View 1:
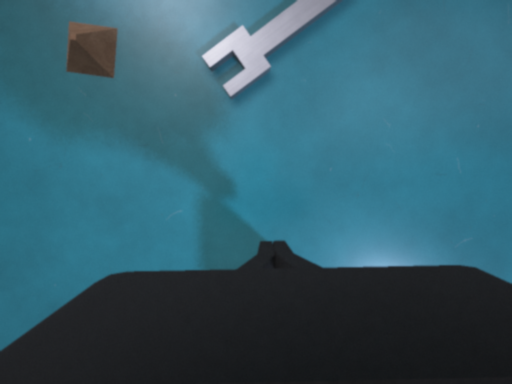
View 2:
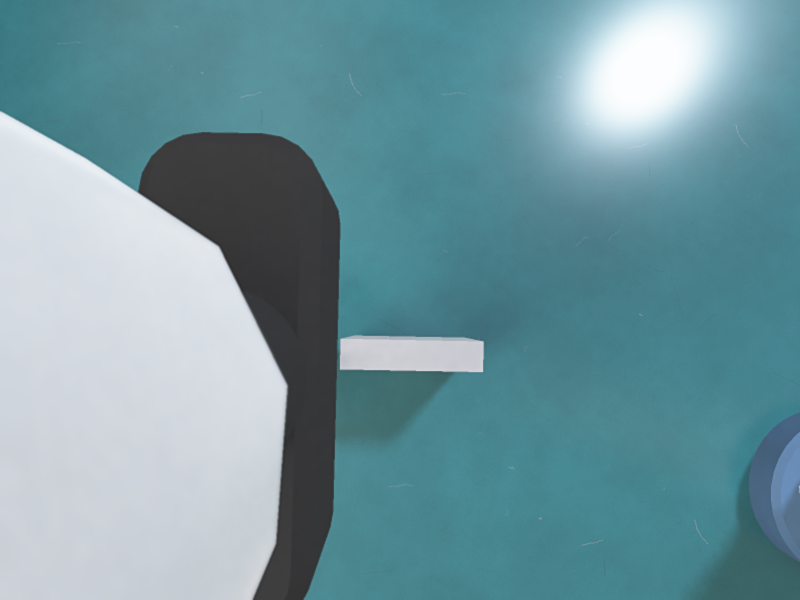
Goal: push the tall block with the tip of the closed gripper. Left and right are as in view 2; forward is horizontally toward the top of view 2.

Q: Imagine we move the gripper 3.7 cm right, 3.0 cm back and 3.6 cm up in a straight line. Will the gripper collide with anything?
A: Yes
